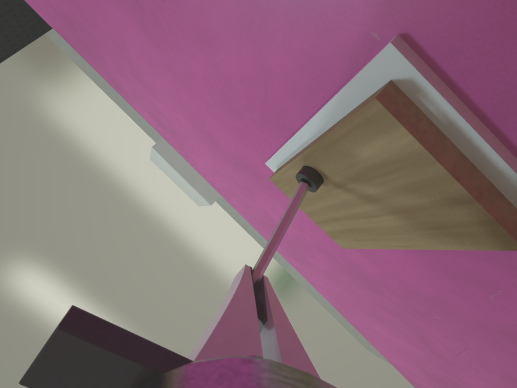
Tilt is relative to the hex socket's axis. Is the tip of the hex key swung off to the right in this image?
No.
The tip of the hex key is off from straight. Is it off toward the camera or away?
toward
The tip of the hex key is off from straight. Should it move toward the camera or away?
away
